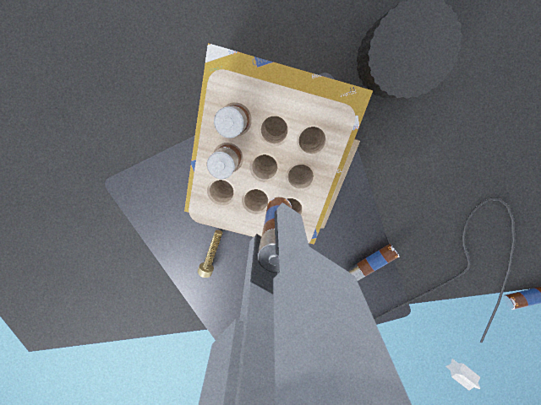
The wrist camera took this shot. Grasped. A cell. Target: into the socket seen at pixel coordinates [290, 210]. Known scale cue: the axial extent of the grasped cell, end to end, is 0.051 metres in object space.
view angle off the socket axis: 24°
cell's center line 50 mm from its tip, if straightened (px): (276, 256)
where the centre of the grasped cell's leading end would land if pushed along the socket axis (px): (279, 203)
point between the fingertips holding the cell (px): (275, 229)
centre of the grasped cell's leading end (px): (279, 207)

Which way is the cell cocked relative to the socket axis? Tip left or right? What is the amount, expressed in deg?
right, 1°

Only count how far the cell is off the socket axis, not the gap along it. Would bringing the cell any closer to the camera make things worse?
Yes

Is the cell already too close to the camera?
Yes

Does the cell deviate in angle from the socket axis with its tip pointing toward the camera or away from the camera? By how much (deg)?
toward, 1°

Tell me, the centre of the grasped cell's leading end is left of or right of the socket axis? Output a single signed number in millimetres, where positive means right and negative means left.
-7

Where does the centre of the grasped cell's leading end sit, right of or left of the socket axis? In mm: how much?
left, 7 mm
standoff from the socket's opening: 6 mm
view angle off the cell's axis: 25°
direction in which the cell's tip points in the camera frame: [0.07, -0.40, 0.91]
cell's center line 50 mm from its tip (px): (274, 259)
